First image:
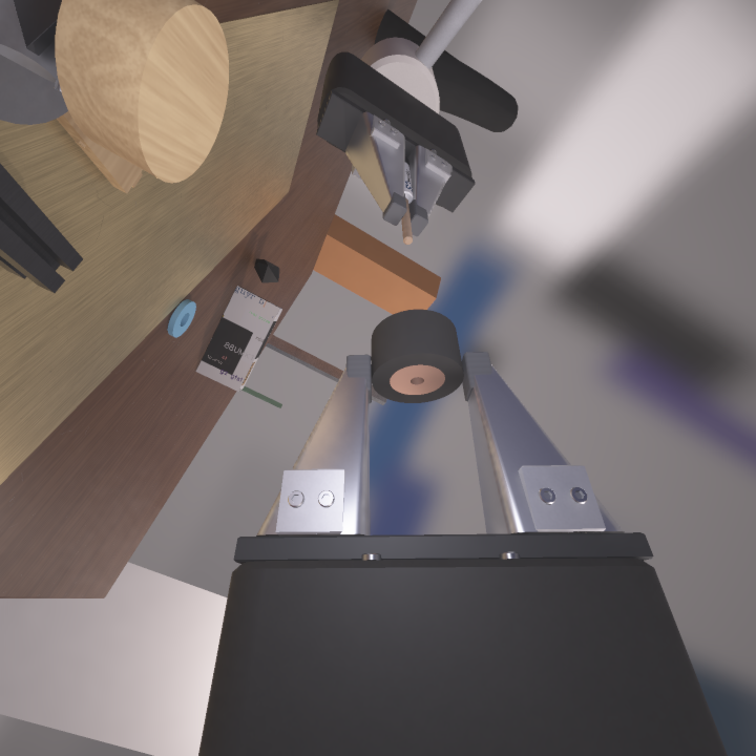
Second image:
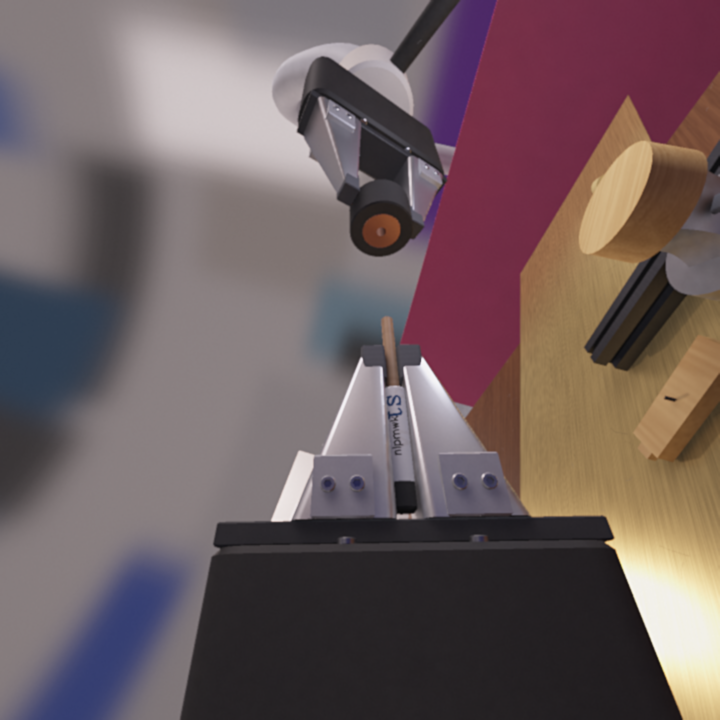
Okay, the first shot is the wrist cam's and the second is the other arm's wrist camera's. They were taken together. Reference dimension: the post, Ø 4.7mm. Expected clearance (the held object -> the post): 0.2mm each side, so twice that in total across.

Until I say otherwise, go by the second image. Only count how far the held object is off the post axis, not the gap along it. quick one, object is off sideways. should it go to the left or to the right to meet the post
to the left
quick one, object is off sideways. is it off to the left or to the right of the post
to the right
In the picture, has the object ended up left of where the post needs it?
No
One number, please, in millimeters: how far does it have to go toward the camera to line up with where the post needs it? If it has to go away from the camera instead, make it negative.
+0.9 mm
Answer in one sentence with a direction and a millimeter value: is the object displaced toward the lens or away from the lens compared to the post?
It is displaced 0.9 mm away from the lens.
